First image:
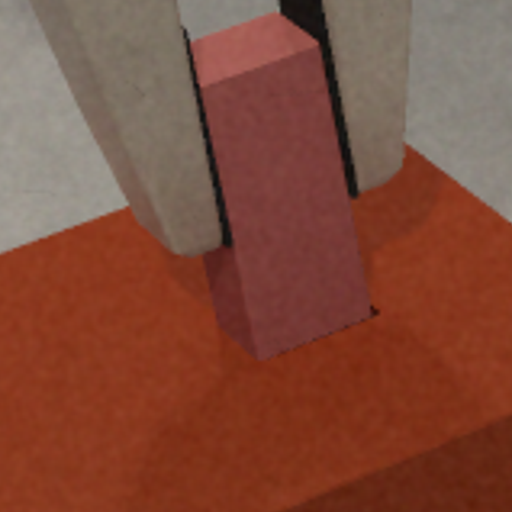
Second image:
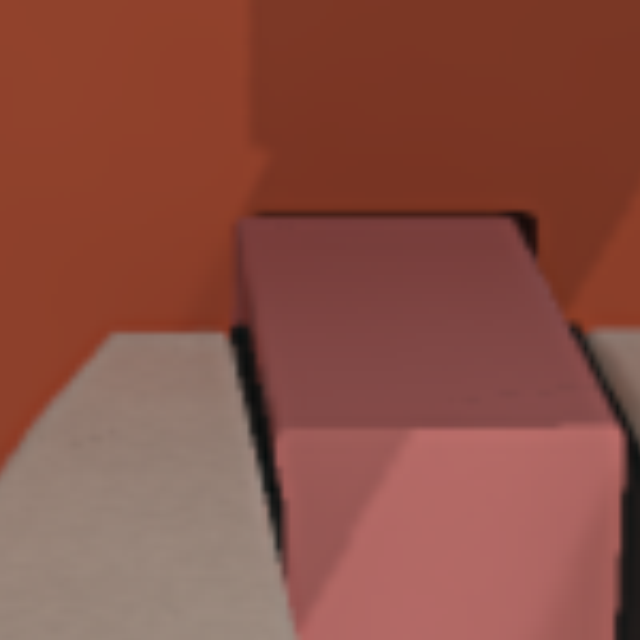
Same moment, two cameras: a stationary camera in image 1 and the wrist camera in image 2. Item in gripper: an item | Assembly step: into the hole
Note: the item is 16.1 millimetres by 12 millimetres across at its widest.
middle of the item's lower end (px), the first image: [294, 320]

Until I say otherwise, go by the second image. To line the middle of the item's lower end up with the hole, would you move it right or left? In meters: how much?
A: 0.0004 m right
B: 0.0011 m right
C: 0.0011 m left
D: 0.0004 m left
B
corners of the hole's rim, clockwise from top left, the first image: [222, 321], [337, 276], [382, 313], [264, 360]
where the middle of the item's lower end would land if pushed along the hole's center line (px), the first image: [295, 321]
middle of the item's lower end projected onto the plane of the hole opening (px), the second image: [372, 319]
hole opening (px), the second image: [391, 316]
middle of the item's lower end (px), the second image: [373, 320]
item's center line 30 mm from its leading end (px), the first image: [249, 104]
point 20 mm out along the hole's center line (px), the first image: [272, 176]
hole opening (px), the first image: [302, 317]
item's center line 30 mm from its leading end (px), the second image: [430, 497]
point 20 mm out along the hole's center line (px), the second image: [430, 427]
